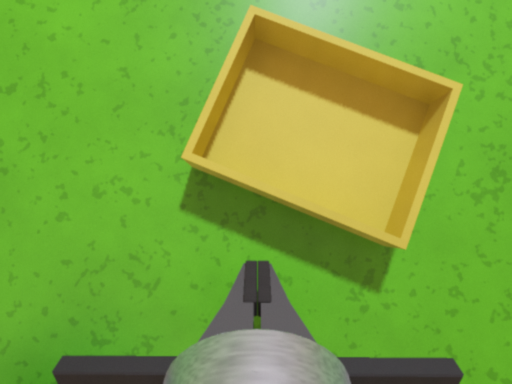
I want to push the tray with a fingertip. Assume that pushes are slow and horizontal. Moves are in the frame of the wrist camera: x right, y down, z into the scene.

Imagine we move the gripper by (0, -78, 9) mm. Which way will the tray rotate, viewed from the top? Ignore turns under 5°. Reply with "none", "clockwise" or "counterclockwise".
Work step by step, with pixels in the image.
The push goes from (257, 267) to (256, 118).
In the image, it goes mostly up.
The center of mass is at (317, 130). Projected to the push's height, it's at (319, 126).
The push's line passes left of the center of mass.
Pushing up, left of the center of mass, turns it clockwise.
Answer: clockwise

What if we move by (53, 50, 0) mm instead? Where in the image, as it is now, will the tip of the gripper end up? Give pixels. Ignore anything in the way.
(362, 365)

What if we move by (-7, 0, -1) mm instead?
(243, 267)
